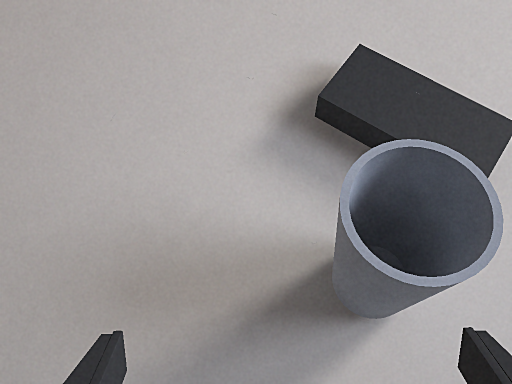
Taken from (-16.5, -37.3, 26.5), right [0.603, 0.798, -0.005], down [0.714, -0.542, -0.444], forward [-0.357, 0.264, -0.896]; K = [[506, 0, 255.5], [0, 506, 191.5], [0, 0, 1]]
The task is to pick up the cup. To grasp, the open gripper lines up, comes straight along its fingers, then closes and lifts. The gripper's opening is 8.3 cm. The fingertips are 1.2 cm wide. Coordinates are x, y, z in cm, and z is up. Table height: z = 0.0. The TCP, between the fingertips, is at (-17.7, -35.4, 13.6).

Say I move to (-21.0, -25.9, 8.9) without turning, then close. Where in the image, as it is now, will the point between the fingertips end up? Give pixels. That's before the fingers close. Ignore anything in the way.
(415, 152)

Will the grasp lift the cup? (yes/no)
no
